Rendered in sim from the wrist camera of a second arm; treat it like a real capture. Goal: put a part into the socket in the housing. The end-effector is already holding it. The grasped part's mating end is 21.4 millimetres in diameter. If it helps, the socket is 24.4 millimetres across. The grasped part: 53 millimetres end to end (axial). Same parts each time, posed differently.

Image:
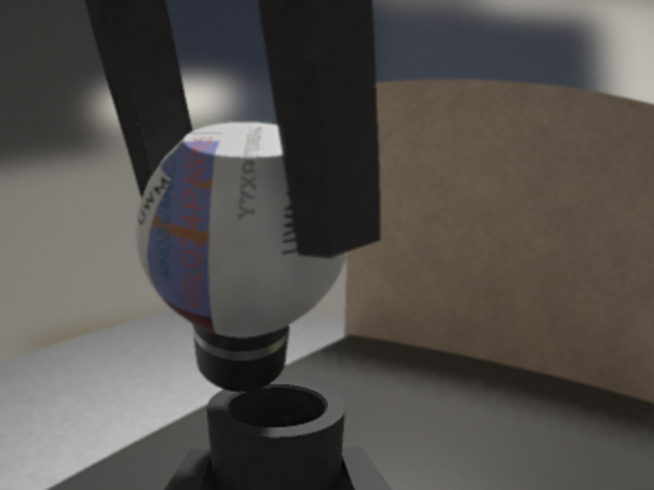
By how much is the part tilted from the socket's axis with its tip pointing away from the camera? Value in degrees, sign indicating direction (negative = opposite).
28
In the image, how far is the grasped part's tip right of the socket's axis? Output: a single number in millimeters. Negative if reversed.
-8.2
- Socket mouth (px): [275, 403]

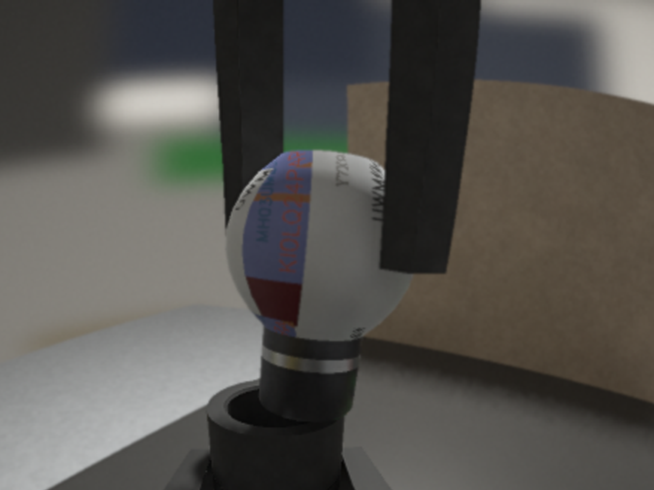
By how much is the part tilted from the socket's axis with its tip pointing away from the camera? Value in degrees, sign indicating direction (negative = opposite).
-2
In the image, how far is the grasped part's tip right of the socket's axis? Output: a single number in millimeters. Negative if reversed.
7.0
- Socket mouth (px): [275, 403]

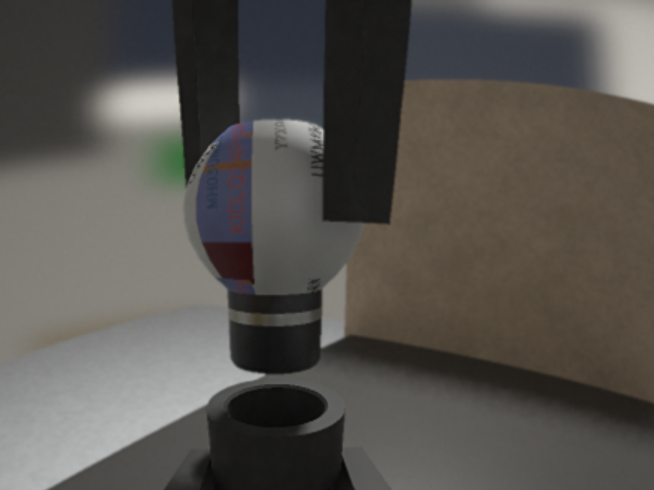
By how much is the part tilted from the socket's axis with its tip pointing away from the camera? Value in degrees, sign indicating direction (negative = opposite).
0
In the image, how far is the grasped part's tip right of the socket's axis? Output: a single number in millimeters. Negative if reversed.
0.0
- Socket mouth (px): [275, 403]
